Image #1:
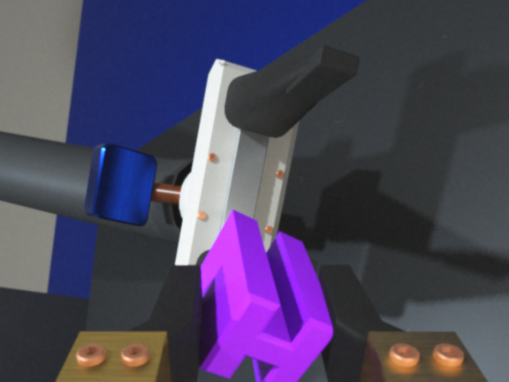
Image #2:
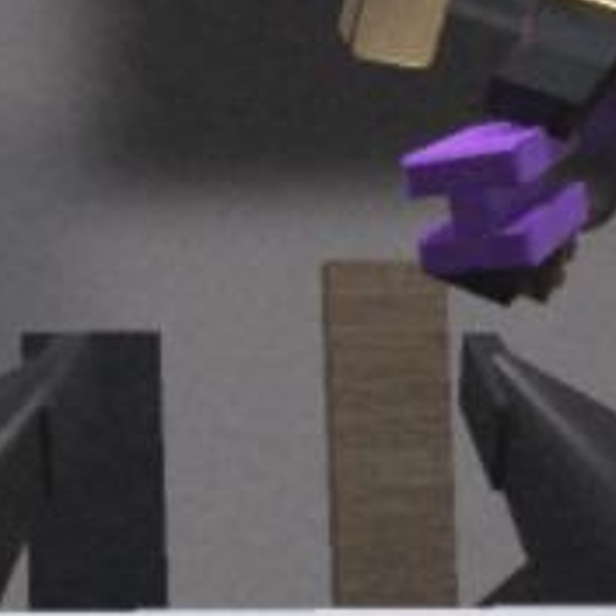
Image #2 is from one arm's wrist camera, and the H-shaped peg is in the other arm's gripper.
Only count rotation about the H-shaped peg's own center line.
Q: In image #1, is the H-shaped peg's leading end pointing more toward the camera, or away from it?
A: away
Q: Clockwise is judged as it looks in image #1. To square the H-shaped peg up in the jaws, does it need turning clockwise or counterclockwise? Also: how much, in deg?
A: 28.4 deg counterclockwise
